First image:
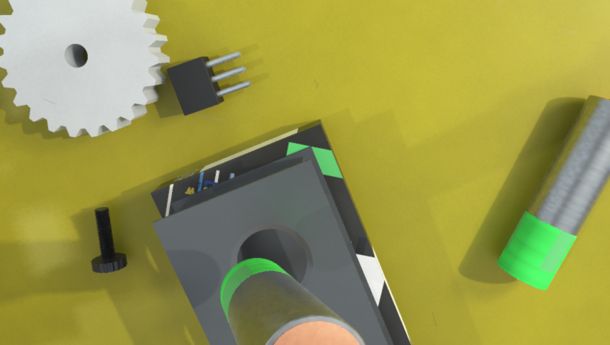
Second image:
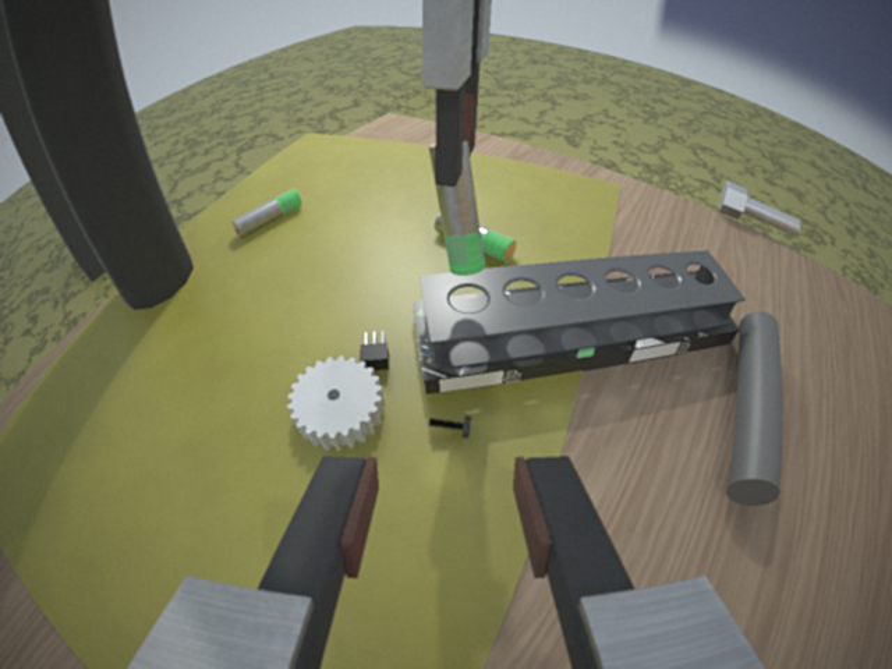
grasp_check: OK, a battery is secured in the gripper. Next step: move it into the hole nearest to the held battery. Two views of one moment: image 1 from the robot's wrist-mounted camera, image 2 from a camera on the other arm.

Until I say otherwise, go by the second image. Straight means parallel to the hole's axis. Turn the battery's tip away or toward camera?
away

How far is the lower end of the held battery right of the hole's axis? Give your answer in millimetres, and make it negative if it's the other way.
-1

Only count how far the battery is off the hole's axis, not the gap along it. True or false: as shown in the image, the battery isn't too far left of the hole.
False

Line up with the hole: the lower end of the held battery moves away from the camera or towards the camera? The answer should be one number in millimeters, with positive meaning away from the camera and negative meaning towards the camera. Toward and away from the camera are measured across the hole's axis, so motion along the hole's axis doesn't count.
2

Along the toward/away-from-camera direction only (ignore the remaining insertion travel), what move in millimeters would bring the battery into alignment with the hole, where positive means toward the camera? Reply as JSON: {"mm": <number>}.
{"mm": -2}

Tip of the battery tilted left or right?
Right

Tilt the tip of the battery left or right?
Left
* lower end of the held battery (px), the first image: (255, 293)
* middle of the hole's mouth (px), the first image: (271, 263)
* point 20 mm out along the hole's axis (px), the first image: (265, 290)
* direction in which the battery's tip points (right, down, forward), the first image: [-0.22, 0.01, 0.98]
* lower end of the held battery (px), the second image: (467, 268)
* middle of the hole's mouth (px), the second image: (468, 297)
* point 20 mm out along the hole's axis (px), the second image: (469, 270)
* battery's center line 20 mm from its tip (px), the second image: (462, 232)
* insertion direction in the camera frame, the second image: [0.02, 0.65, 0.76]
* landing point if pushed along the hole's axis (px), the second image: (466, 300)
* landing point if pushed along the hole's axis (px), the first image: (263, 262)
